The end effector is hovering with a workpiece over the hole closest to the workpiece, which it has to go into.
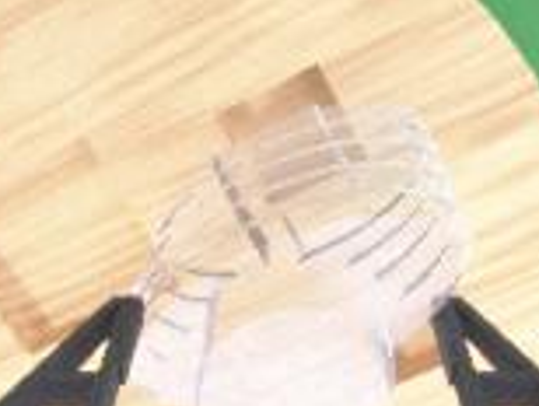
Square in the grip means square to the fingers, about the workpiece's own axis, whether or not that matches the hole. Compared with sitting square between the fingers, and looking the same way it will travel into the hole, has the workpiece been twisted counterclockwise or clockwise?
counterclockwise
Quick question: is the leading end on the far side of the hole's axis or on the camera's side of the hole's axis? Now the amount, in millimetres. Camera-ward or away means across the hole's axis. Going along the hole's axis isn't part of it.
3.1 mm to the far side
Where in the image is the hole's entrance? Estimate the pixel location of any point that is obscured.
(292, 137)
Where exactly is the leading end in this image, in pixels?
(291, 172)
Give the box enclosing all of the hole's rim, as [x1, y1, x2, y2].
[213, 62, 368, 207]
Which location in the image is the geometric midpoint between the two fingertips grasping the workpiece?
(286, 307)
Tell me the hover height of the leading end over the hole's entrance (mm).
11.5
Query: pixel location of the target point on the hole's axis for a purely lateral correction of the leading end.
(292, 157)
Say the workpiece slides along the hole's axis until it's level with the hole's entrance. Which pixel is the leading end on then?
(290, 150)
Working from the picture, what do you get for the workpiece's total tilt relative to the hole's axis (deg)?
0
